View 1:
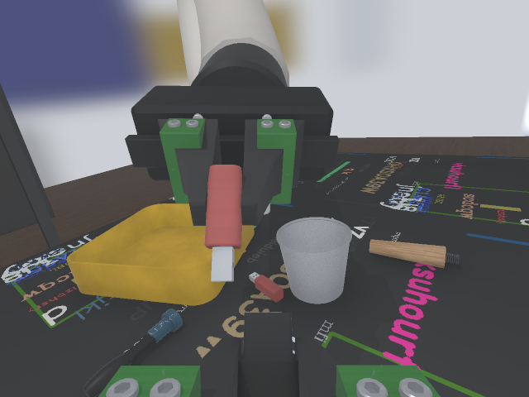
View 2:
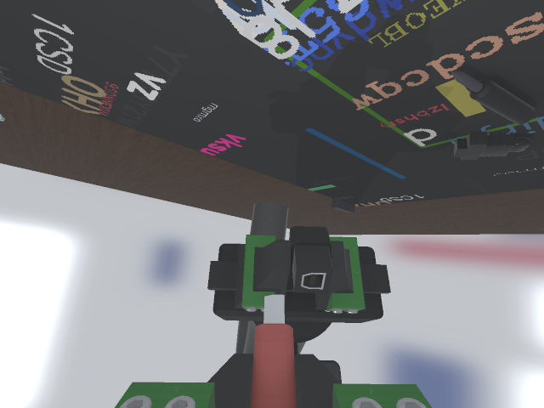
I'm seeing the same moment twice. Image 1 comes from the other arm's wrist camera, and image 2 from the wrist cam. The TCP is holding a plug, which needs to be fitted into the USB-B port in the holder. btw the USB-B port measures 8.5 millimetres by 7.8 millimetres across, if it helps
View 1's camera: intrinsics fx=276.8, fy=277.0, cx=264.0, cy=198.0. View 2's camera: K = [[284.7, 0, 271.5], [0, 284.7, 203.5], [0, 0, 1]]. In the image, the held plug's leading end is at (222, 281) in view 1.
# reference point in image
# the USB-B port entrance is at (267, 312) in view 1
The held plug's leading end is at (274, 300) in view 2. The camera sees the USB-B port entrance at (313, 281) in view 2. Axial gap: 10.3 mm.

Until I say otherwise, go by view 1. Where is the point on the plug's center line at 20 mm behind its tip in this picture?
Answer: (224, 226)
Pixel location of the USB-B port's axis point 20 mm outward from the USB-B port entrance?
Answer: (267, 253)
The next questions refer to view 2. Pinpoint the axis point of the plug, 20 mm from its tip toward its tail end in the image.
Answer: (273, 355)
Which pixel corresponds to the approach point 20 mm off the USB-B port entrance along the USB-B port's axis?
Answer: (319, 325)
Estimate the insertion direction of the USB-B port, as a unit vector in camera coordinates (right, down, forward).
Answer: [0.01, -0.58, 0.81]
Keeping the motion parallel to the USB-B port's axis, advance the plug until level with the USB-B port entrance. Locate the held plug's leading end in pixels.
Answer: (274, 278)
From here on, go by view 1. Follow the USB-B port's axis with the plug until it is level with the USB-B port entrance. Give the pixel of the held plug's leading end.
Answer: (220, 312)
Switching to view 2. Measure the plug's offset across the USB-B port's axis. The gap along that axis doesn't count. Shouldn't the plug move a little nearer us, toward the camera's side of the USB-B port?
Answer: No
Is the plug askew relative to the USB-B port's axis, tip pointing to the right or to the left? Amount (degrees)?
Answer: right, 1°
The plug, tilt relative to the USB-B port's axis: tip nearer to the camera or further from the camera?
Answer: nearer
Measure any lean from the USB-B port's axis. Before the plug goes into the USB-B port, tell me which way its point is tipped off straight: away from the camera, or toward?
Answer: Toward
